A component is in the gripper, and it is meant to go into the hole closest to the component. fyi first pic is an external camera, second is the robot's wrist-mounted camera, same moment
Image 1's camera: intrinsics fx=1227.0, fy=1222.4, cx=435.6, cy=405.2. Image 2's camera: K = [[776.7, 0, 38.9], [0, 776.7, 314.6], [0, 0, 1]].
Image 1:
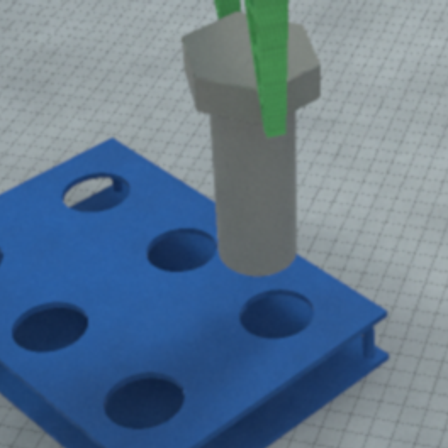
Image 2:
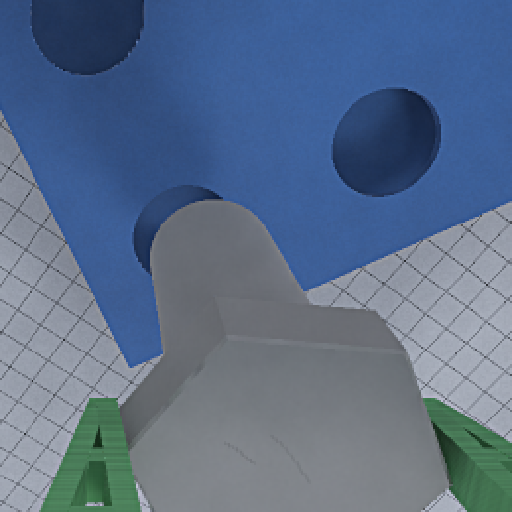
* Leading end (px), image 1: [257, 253]
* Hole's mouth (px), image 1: [276, 313]
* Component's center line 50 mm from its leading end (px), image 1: [253, 141]
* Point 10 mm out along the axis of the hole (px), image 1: [274, 293]
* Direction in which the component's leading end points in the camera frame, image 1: [-0.08, 0.66, 0.75]
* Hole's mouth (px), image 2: [184, 236]
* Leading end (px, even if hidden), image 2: [209, 254]
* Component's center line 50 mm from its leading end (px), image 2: [243, 352]
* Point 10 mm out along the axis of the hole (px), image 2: [191, 247]
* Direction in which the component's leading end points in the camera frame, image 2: [0.07, -0.42, 0.91]
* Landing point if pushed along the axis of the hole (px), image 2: [186, 221]
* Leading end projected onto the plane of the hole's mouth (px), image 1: [266, 315]

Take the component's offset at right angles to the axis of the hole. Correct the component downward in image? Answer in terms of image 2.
Yes

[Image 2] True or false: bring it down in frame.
True

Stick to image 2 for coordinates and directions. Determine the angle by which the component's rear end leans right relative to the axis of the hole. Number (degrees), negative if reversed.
-4

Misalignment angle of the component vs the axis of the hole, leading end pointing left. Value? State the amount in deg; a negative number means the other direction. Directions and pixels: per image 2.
-4

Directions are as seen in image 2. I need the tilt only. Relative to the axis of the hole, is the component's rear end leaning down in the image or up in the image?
Down

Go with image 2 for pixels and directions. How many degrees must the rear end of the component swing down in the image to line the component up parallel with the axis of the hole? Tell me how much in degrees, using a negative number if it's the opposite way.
-3
